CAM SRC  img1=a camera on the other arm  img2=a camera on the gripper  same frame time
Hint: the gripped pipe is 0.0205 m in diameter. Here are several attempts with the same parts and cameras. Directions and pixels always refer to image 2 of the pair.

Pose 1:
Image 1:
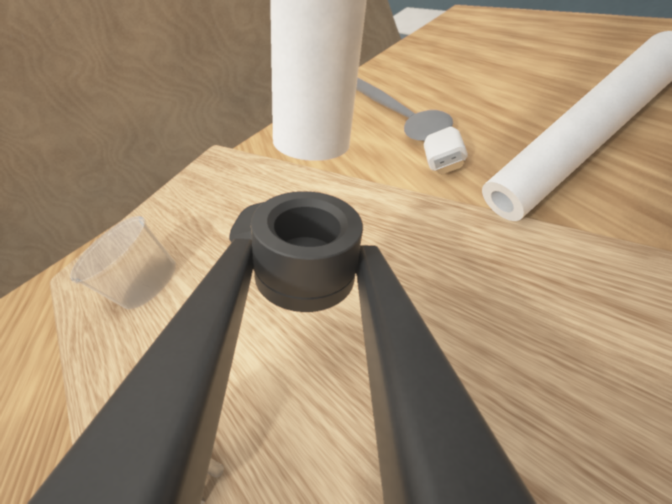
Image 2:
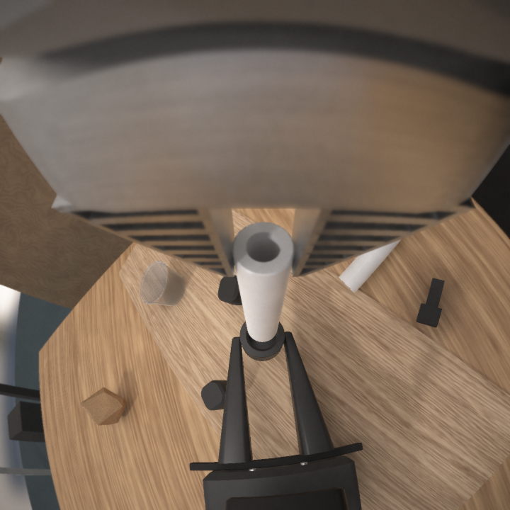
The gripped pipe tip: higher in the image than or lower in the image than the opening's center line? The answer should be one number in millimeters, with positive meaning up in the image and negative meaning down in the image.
0.0
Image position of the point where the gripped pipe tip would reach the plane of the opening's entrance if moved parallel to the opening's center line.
x=262, y=335

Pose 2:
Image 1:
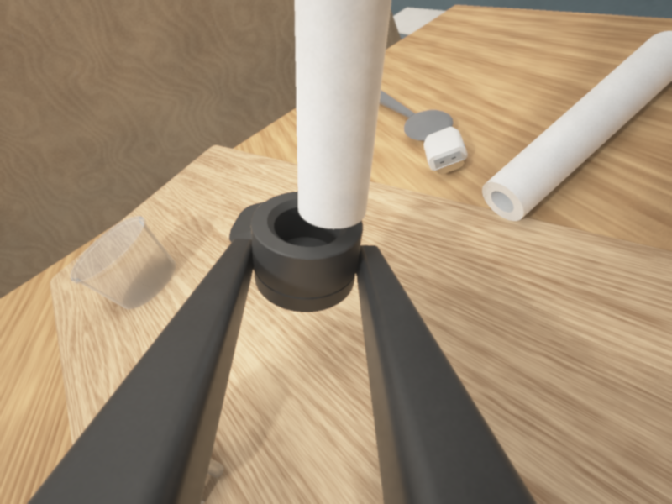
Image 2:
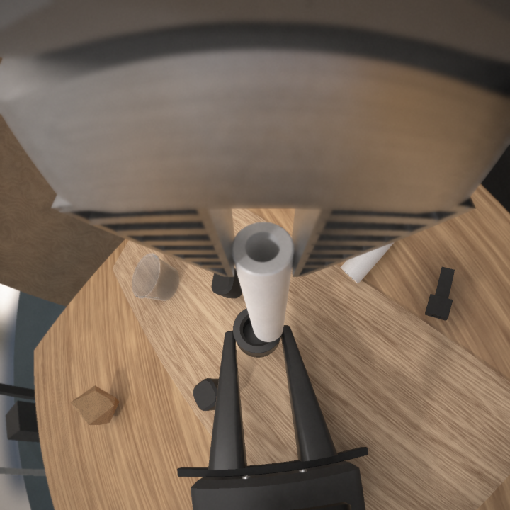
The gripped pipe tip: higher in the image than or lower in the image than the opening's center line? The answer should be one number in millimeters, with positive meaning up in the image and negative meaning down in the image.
-0.4
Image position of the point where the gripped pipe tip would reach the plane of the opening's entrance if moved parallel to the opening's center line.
x=268, y=329

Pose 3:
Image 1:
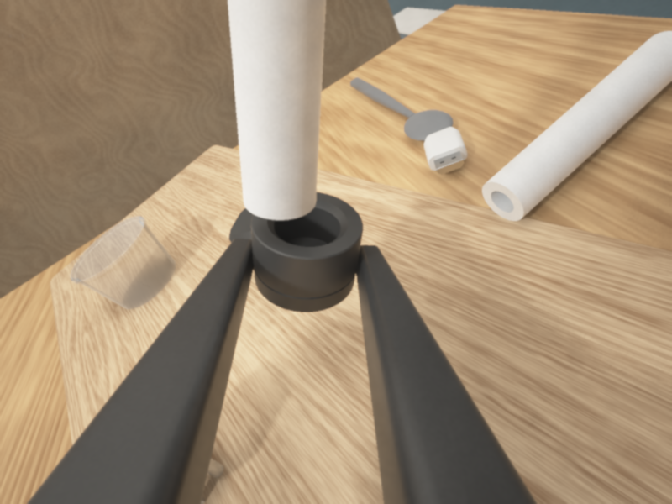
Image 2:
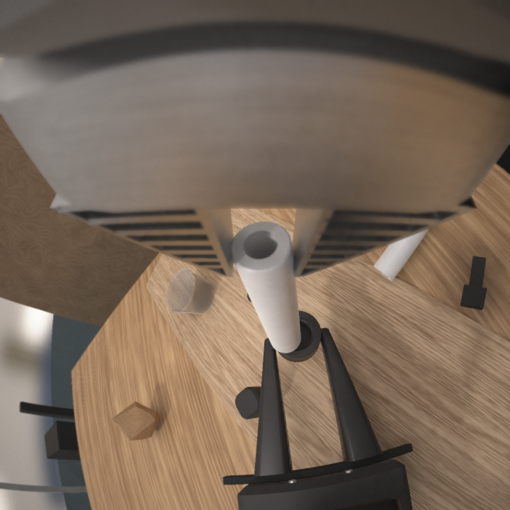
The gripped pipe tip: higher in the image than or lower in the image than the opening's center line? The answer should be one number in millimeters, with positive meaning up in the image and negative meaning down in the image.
-5.3
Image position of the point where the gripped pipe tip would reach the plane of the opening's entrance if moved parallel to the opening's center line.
x=286, y=341

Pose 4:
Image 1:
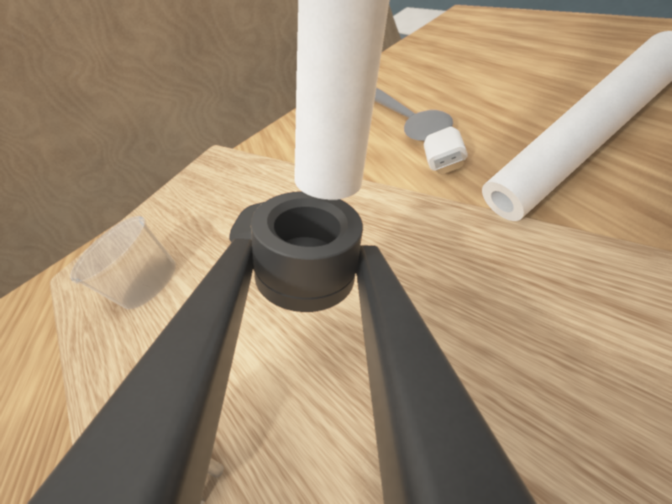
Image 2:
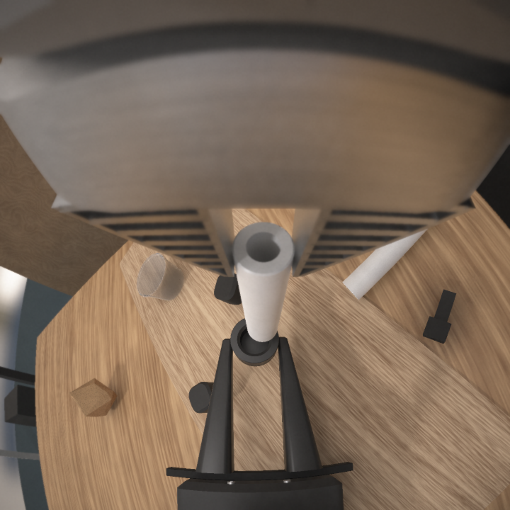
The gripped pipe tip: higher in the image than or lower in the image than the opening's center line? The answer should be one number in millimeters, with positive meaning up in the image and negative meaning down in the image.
+6.1
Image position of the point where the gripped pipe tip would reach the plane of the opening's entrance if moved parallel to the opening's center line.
x=262, y=331
